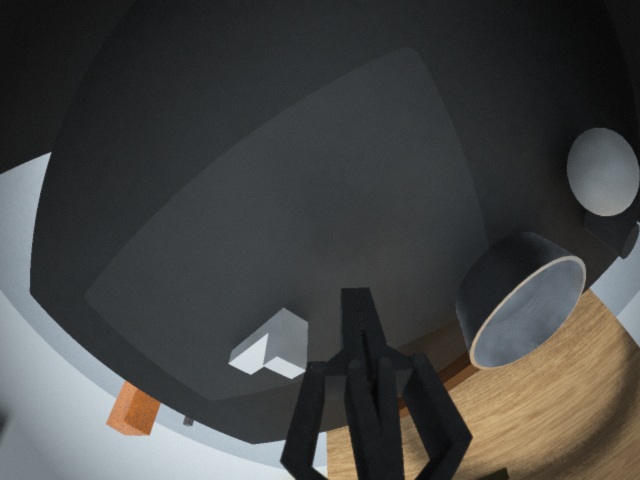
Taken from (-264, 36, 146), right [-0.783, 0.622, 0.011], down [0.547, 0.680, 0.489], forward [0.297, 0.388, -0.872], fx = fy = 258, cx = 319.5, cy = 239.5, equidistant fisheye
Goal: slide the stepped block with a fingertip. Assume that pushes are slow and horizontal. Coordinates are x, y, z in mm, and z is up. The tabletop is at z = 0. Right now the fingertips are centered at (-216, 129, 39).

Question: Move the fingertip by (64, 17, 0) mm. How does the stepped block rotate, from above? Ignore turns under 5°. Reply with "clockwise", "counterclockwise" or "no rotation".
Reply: no rotation

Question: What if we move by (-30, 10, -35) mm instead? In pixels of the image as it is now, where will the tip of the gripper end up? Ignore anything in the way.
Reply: (391, 253)

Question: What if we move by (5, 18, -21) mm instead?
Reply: (359, 300)

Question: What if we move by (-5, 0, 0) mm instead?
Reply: (361, 298)

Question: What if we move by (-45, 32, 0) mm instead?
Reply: (441, 295)

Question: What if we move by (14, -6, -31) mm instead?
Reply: (326, 276)

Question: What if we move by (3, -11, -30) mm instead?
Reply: (335, 263)
